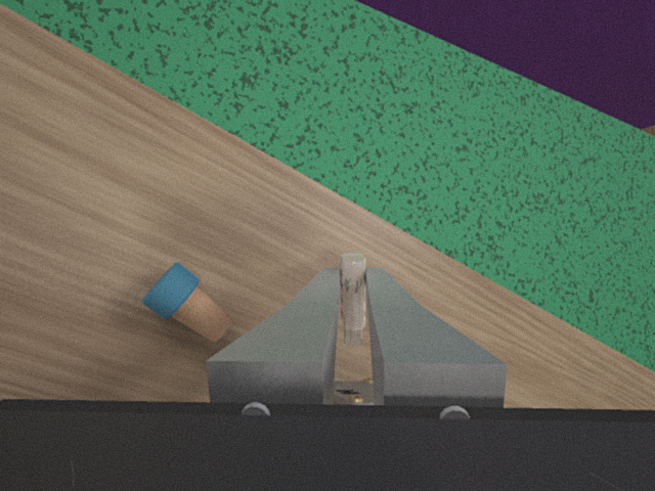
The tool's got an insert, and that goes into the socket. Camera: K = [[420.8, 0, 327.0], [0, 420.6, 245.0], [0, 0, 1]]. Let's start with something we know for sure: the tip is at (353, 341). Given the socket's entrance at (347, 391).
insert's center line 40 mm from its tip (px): (352, 257)
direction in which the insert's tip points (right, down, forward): [0.02, 0.97, 0.23]
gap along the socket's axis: 21.7 mm
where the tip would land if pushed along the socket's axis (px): (350, 390)
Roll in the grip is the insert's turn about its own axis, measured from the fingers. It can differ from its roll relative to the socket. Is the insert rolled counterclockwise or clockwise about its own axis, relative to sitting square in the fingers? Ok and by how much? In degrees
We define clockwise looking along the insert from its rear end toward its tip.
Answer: Can't tell exactly from this view: probably between 8 degrees clockwise and 20 degrees counterclockwise. A closer look or another angle would help.
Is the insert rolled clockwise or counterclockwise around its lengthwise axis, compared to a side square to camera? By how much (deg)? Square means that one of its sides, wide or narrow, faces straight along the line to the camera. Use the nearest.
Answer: Hard to tell from this view: somewhere between 13 degrees clockwise and 15 degrees counterclockwise. A closer look or another angle would help.
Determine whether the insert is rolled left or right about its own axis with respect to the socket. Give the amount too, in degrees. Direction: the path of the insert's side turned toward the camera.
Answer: Hard to tell from this view: probably between 55 degrees left and 27 degrees left. A closer look or another angle would help.
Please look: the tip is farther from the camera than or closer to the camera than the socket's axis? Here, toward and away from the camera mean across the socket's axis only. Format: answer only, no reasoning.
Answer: farther
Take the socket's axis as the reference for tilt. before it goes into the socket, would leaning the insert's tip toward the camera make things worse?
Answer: no
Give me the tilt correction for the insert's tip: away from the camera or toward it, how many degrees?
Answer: Toward the camera, 21°
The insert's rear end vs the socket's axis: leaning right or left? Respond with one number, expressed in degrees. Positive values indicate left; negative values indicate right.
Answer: 3
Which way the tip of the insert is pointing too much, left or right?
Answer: It points too much to the right.
